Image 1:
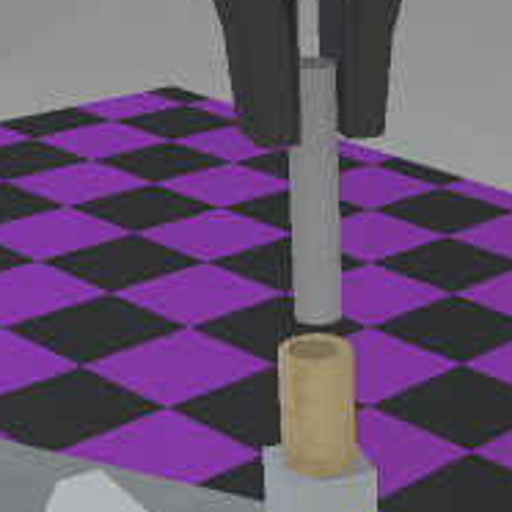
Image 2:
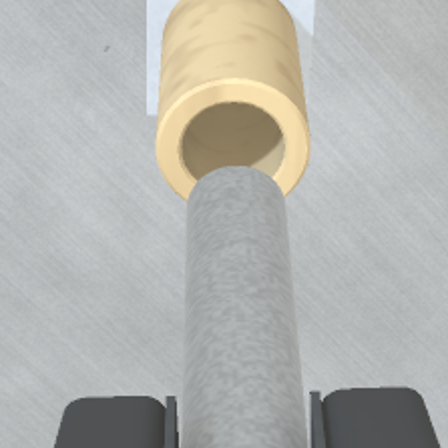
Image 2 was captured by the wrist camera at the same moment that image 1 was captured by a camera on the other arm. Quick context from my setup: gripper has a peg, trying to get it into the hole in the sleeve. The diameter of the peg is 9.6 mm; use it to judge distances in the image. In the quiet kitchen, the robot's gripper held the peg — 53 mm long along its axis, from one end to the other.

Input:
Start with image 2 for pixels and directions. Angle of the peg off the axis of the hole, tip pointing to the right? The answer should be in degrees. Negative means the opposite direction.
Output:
0
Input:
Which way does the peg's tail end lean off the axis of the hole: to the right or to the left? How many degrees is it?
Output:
0°
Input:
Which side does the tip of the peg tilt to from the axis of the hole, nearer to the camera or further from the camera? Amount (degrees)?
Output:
0°
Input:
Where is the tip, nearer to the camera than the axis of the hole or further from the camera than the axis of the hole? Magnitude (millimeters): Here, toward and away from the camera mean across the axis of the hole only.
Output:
Further, 2 mm
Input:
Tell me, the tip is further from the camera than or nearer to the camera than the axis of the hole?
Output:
Further
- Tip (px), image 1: (318, 315)
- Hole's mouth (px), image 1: (315, 348)
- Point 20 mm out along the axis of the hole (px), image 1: (312, 259)
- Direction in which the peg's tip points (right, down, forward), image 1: [-0.06, 0.88, 0.47]
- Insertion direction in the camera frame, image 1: [-0.06, 0.88, 0.47]
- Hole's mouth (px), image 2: (233, 150)
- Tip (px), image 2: (236, 208)
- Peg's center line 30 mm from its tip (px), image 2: (243, 399)
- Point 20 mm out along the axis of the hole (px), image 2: (236, 255)
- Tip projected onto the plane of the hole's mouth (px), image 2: (234, 167)
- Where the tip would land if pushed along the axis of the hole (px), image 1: (319, 351)
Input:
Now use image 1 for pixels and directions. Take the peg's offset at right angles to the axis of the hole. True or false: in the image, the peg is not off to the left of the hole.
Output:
True
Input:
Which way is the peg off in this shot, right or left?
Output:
It's off to the right.
